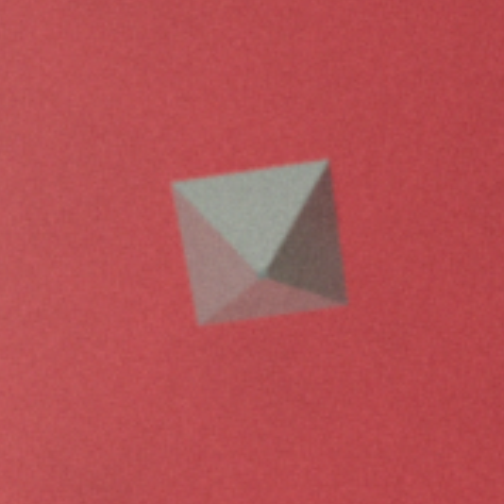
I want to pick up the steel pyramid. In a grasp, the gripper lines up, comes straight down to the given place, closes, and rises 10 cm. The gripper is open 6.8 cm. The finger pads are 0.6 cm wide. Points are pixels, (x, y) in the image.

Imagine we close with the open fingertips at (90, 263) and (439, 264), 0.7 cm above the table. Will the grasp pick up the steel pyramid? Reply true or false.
false
